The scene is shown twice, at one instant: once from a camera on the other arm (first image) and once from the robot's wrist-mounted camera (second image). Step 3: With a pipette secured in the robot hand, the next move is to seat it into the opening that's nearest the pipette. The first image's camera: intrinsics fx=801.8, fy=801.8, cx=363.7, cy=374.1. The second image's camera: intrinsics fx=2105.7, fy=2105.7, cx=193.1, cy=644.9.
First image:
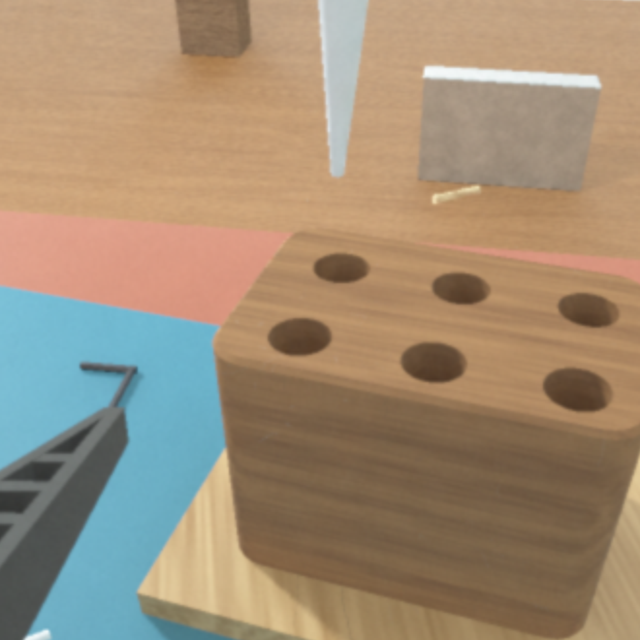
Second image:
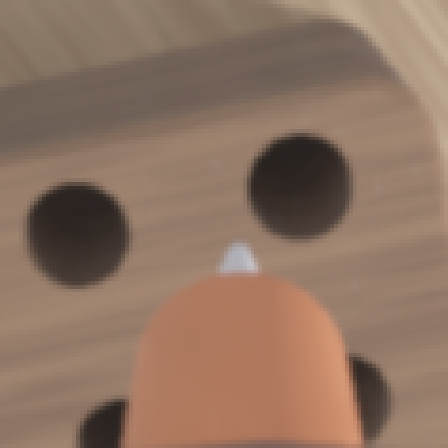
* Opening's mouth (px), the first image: (300, 336)
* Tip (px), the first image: (337, 174)
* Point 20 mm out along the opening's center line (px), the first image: (296, 261)
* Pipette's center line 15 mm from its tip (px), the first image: (340, 97)
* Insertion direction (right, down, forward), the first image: [-0.02, 0.78, 0.63]
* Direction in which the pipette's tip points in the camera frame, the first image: [-0.05, 0.77, 0.63]
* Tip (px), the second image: (238, 253)
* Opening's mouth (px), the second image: (300, 187)
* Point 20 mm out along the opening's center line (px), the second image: (310, 217)
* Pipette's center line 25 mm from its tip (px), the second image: (239, 306)
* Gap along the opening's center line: 42.8 mm
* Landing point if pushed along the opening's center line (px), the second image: (225, 186)
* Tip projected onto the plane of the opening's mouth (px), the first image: (338, 350)
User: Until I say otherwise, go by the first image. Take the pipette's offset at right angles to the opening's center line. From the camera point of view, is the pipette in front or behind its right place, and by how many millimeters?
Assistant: In front, 5.6 mm
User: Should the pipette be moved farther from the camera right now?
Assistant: Yes
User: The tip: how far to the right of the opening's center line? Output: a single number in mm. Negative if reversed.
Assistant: 8.7
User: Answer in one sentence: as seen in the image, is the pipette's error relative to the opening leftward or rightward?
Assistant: Its error is rightward.
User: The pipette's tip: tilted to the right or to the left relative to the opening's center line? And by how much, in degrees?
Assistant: 2.2° left
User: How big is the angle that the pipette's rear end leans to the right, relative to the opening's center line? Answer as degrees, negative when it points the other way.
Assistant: 2.2
